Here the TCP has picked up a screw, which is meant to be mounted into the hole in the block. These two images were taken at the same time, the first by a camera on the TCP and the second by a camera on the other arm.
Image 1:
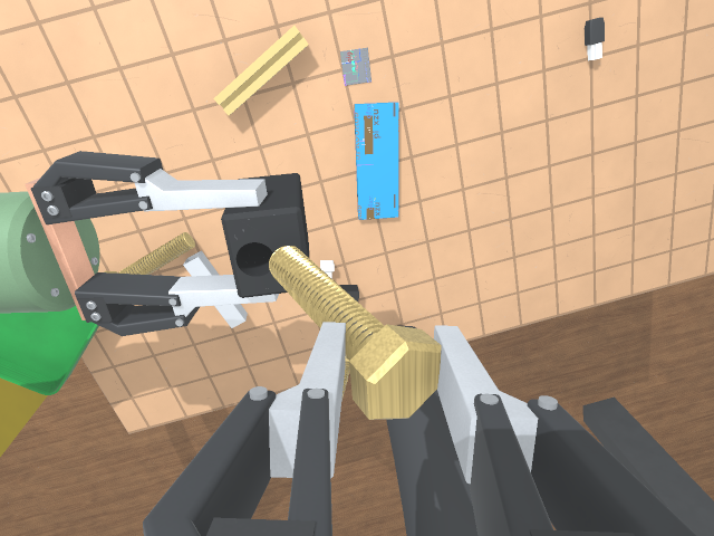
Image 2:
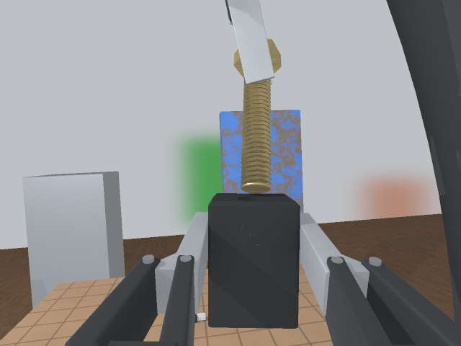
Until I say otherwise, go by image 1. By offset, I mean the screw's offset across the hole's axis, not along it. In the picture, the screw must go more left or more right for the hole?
More left
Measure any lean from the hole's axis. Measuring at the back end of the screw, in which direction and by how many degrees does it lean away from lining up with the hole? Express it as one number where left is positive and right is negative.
-23°
